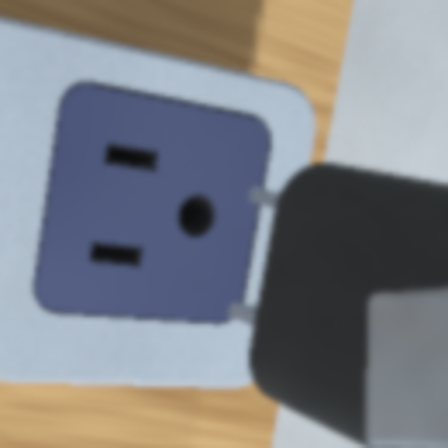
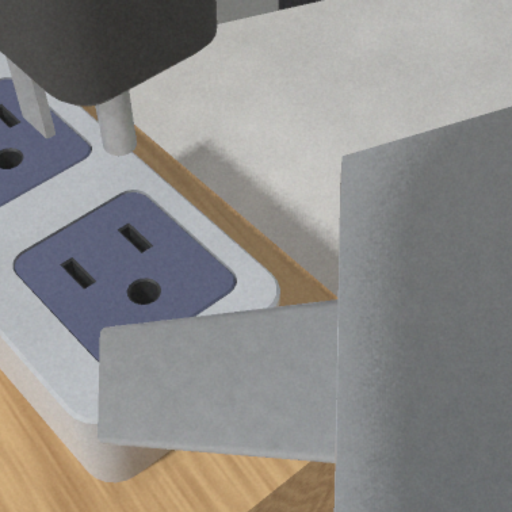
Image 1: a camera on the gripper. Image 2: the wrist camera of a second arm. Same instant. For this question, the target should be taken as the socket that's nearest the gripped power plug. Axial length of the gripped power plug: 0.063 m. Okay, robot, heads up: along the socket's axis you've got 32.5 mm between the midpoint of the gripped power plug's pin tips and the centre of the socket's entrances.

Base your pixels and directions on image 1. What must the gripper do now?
It's lined up and straight, so guide it straight in.
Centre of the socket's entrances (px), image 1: (158, 210)
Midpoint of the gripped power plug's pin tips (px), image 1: (299, 258)
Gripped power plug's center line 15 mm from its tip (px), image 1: (381, 286)
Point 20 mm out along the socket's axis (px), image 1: (239, 238)
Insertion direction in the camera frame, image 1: [-0.62, -0.26, 0.74]
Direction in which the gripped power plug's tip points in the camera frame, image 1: [-0.61, -0.27, 0.74]
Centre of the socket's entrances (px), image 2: (124, 271)
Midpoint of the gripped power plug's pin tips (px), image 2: (96, 125)
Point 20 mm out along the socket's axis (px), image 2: (108, 188)
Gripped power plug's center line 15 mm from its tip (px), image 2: (78, 32)
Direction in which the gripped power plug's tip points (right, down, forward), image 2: [0.02, 0.53, 0.85]
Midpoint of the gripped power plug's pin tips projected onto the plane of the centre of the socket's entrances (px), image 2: (123, 272)
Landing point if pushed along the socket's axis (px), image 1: (159, 211)
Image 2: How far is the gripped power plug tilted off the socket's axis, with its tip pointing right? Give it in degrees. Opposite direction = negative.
0
